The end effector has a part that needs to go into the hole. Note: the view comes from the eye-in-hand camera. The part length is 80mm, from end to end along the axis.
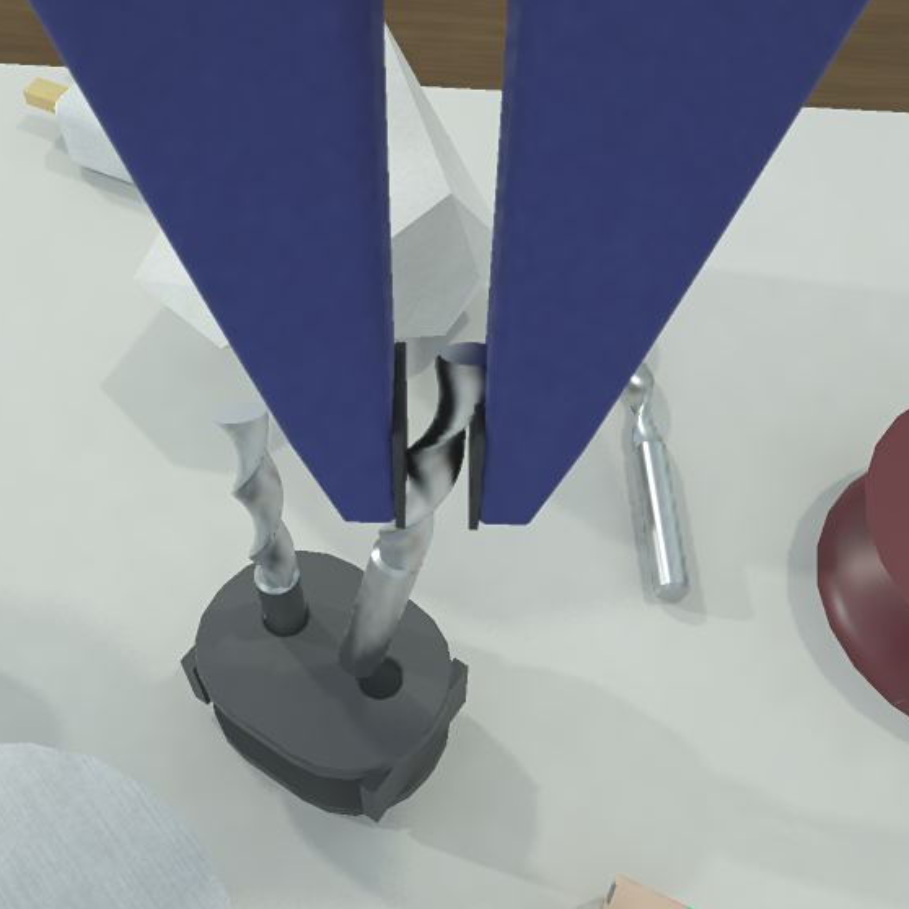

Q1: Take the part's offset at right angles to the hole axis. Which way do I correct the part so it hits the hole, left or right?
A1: right
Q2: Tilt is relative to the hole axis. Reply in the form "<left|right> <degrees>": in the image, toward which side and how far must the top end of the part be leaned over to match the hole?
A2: left 11.7
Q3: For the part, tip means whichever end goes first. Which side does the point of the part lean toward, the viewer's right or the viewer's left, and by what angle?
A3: The viewer's left, 11.7°
